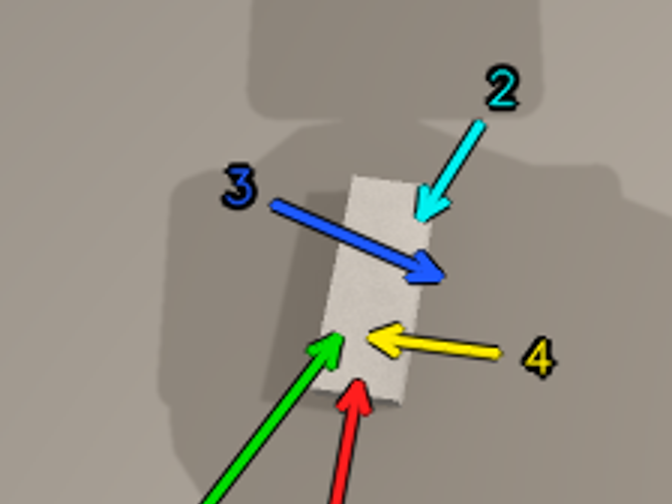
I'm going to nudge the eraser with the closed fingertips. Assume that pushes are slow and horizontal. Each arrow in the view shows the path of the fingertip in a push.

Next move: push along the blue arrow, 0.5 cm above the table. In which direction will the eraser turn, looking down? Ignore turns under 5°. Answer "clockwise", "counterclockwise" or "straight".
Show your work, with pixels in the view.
The push goes from (275, 205) to (437, 276).
In the view, it goes mostly right.
The center of mass is at (376, 288).
The push's line passes above the center of mass.
Pushing right, above the center of mass, turns it clockwise.
Answer: clockwise
